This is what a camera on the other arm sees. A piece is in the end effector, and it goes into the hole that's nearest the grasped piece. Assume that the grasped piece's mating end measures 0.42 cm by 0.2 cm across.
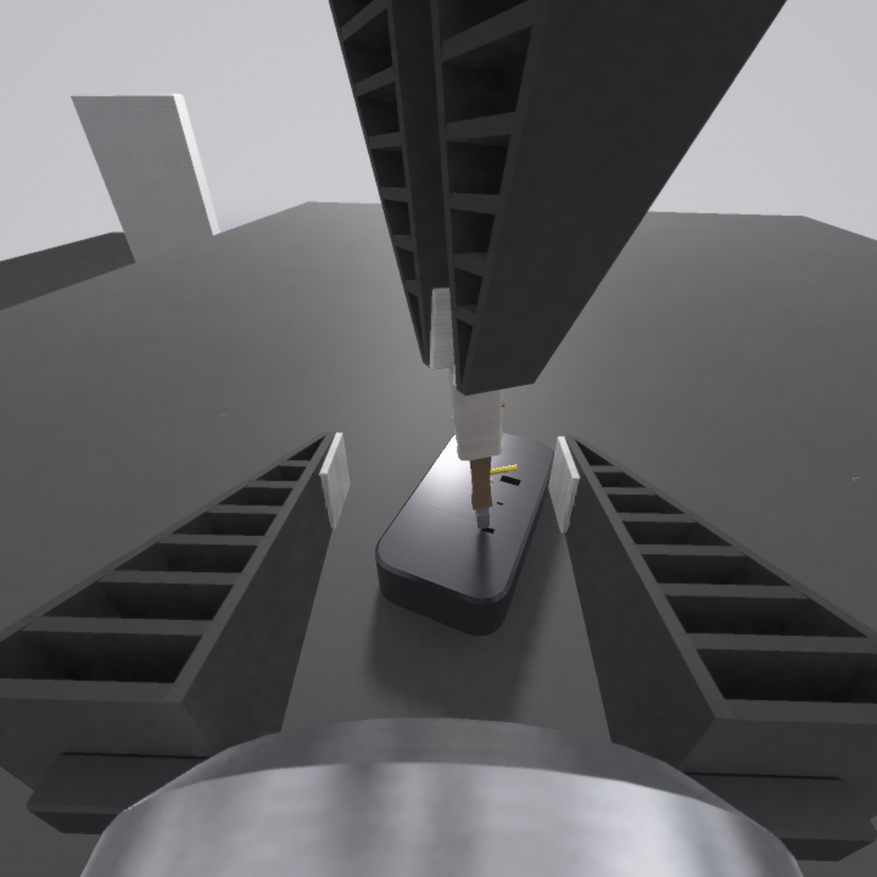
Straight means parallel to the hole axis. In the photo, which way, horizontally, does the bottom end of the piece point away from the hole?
Right
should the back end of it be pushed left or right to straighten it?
right
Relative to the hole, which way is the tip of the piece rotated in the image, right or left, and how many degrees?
Right, 4 degrees
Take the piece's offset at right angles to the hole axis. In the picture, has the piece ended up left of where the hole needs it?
Yes
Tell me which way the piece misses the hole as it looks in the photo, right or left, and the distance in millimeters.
Left, 2 millimeters
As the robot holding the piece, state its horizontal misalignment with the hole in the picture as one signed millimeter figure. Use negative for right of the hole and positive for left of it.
+2 mm
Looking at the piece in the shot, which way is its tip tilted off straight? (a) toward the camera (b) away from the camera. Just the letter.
b
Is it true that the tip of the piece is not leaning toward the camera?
Yes
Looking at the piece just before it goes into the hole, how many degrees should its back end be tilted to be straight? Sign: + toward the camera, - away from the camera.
-14°
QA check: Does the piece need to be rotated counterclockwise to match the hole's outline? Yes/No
No
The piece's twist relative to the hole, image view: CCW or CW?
CCW
